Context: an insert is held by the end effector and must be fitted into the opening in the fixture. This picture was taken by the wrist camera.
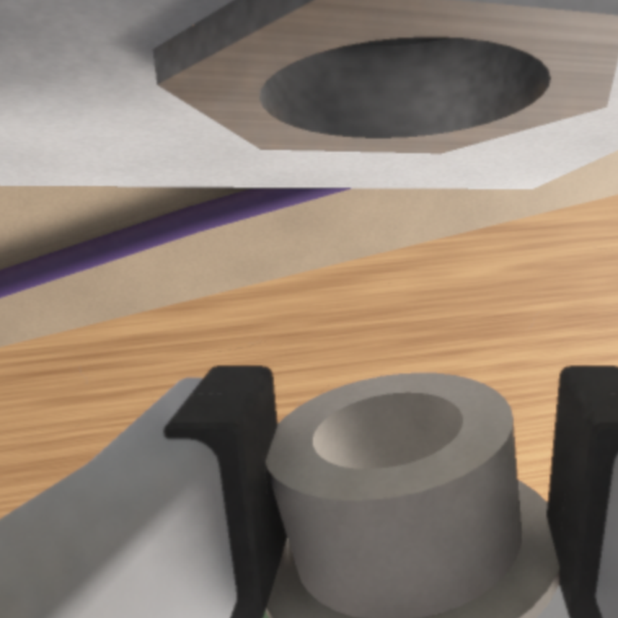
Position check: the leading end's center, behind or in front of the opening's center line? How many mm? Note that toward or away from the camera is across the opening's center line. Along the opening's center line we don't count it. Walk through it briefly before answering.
Leading end at [387, 427], opening at [405, 97]
Gap along the axis ≈ 32.9 mm
Pushed straight in, it lands at [364, 105]
Its miss has a component of 5.3 px away from the viewer
Scale that way ≈ 3.32 px/mm
Offset = 5.3 / 3.32 = 1.6 mm
Answer: Behind, 1.6 mm

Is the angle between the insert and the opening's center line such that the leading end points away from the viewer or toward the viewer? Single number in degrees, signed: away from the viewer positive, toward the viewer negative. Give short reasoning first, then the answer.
If it were straight, the insert would be seen about 97° from end-on
It's seen about 118° from end-on
Its tail end leans 118 - 97 = 21° away from the viewer, so its leading end points toward the viewer
Answer: -21

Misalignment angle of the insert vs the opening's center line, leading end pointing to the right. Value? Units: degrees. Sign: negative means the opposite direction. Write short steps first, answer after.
Leading end at [387, 427]
10 mm back along its center line: [401, 502]
If it were straight, that would be at [393, 516]
The difference has a component of 7.8 px to the right
At about 8.78 px/mm, that's 7.8 / 8.78 = 0.9 mm
Its tail end leans asin(0.9 / 10) = 5° that way, so its leading end points to the left
Answer: -5

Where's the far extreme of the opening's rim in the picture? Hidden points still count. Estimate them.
[404, 137]

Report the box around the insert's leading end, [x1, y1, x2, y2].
[265, 372, 512, 500]

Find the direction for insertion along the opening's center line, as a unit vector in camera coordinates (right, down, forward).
[-0.06, -0.98, -0.17]

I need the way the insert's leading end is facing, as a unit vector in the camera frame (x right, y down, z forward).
[-0.14, -0.84, -0.53]

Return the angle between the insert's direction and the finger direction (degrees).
96°

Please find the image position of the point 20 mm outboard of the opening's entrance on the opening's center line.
[417, 303]
